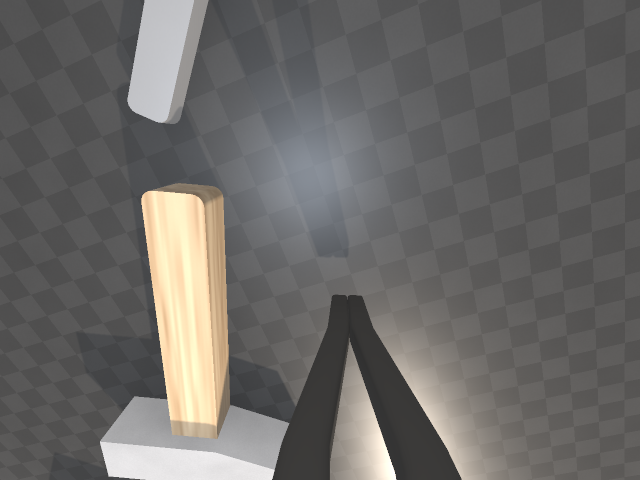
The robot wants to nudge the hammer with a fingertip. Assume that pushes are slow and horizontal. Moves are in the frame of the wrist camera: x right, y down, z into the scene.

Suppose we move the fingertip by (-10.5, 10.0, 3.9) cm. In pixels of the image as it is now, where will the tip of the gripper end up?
(184, 439)

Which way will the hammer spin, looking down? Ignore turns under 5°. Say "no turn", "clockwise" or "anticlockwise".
anticlockwise

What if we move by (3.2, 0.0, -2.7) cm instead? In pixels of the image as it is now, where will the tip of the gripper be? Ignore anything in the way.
(428, 318)
